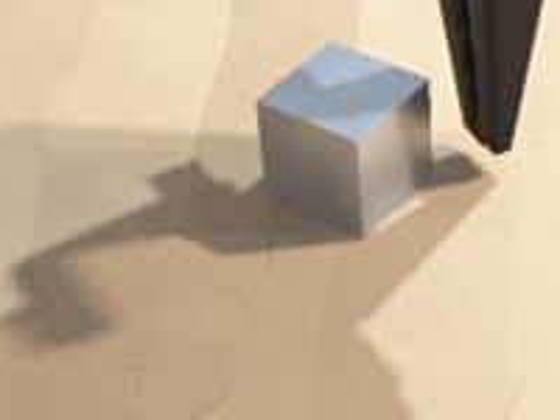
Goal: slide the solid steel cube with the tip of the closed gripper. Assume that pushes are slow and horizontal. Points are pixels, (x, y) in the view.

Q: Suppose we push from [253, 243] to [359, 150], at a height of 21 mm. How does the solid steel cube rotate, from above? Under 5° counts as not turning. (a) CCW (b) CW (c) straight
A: a
